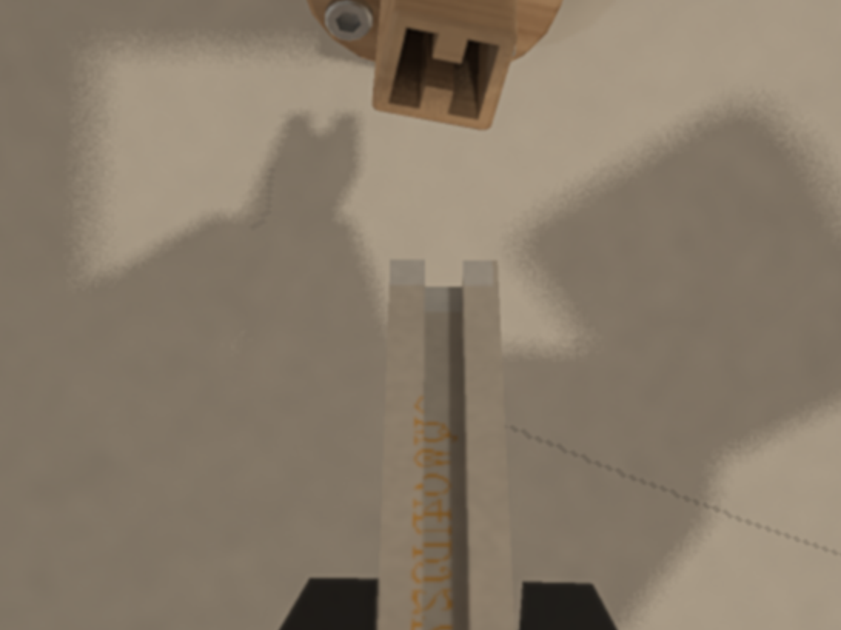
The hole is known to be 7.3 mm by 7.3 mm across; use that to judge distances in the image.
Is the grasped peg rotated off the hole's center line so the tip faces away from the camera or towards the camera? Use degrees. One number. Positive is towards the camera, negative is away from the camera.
-2.7

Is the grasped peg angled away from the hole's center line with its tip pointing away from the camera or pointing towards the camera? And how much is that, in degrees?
2.7 degrees away

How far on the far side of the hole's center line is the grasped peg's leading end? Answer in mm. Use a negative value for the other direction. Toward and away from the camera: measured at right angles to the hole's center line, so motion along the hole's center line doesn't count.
1.1

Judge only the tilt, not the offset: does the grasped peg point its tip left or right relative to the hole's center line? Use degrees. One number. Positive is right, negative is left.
-1.3

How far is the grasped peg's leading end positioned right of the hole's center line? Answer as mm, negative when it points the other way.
0.5

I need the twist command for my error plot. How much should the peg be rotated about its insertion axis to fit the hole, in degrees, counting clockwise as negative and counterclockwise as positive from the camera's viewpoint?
-11.7°
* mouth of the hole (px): (443, 74)
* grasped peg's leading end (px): (443, 297)
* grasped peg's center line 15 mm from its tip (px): (444, 462)
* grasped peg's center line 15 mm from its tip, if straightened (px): (438, 469)
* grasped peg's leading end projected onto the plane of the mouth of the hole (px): (449, 86)
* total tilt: 3.0 degrees
